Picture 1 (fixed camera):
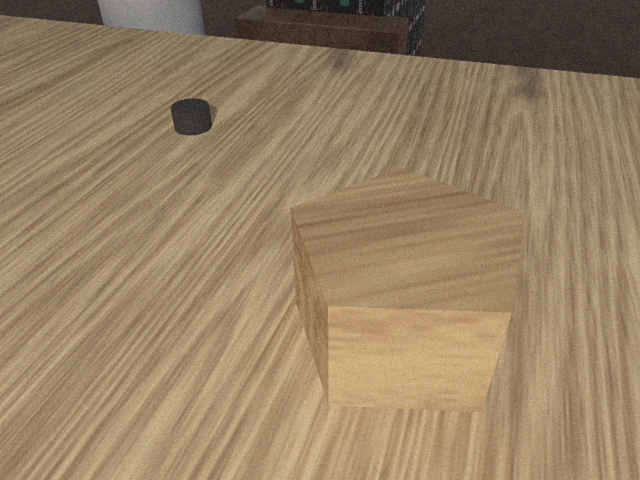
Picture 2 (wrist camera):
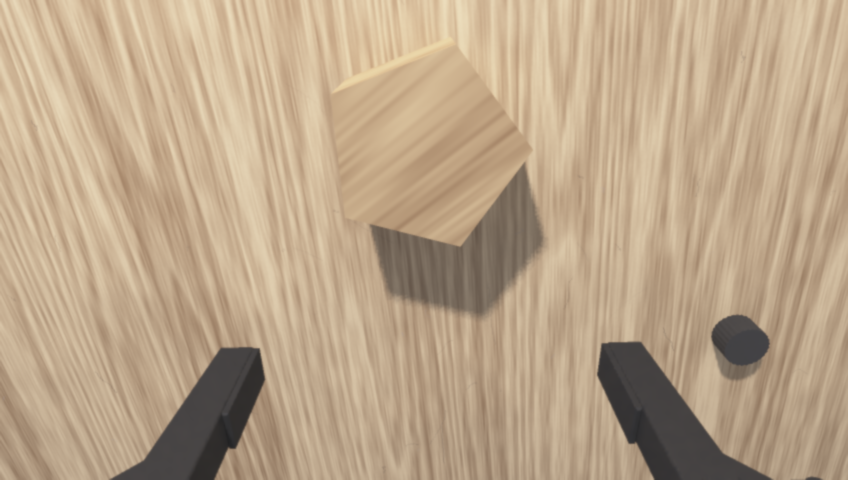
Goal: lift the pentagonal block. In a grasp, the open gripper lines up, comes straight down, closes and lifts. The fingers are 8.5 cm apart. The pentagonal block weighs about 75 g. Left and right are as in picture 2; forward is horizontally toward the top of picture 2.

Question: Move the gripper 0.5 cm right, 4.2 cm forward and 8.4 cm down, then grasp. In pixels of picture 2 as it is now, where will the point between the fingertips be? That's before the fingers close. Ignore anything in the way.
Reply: [442, 124]

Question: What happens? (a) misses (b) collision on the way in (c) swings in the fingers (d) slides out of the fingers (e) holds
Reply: e

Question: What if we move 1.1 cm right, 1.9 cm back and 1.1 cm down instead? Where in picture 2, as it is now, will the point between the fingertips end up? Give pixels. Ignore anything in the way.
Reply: [469, 391]

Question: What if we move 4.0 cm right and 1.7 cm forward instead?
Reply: [598, 302]

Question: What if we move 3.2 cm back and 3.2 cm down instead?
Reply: [428, 379]

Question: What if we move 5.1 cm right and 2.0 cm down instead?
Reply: [604, 317]
